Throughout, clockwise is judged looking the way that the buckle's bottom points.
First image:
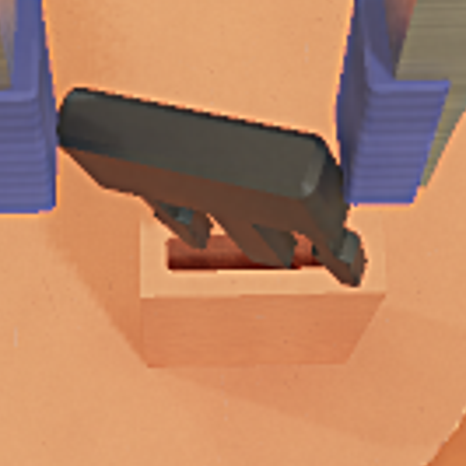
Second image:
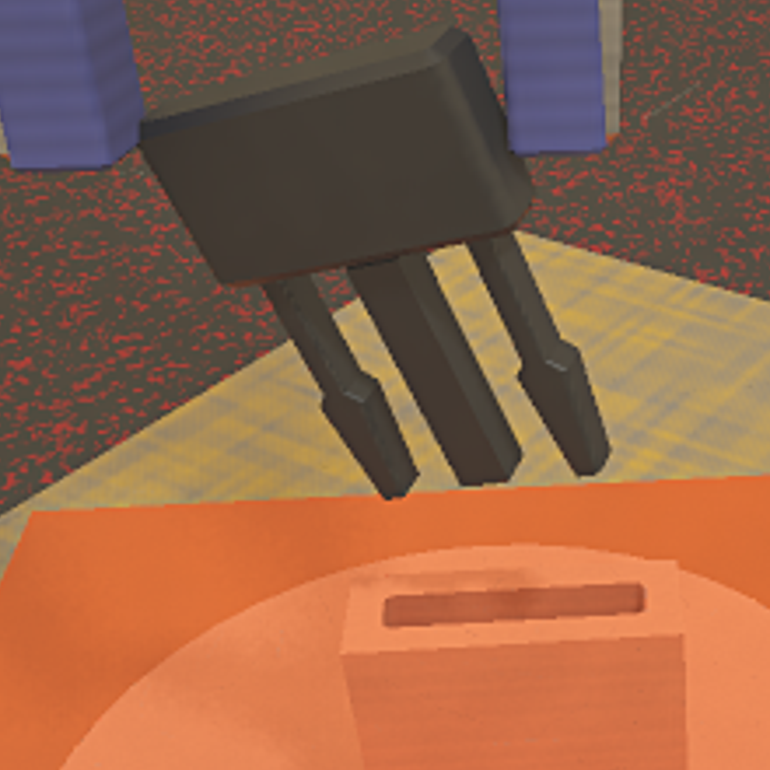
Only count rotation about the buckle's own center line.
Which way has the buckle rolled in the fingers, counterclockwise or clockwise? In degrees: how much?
Clockwise, 21°
